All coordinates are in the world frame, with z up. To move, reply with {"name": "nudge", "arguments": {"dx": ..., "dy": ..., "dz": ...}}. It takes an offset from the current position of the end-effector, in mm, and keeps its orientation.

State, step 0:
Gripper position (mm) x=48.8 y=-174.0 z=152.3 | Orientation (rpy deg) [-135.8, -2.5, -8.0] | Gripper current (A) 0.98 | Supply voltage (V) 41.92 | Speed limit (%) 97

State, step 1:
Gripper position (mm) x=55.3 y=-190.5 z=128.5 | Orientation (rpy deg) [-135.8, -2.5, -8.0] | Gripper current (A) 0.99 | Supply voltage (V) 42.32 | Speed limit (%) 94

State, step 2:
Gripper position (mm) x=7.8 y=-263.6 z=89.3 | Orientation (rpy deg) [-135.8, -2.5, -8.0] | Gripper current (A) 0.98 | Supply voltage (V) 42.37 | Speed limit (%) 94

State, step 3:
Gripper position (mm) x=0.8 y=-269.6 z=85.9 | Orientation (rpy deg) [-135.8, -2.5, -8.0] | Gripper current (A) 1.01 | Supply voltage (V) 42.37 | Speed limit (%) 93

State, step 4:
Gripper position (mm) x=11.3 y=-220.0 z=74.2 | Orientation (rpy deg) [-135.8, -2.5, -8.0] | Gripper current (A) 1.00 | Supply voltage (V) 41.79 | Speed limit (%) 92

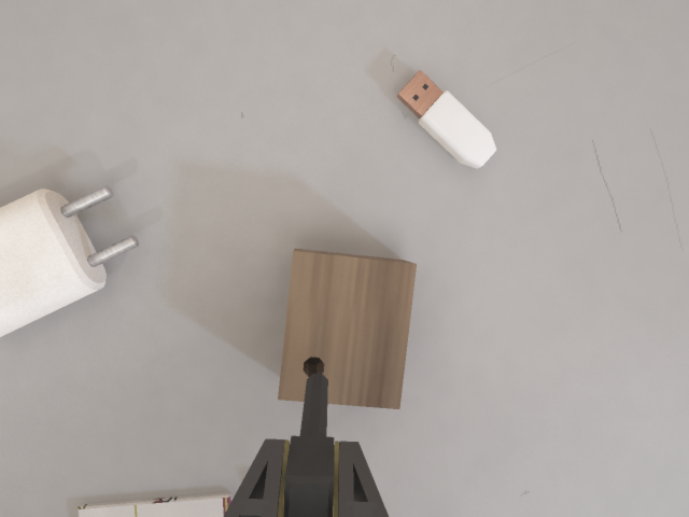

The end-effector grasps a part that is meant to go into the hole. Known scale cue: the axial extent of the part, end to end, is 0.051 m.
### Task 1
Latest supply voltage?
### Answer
41.79 V
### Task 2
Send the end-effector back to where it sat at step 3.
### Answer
{"name": "nudge", "arguments": {"dx": -10.5, "dy": -49.6, "dz": 11.7}}
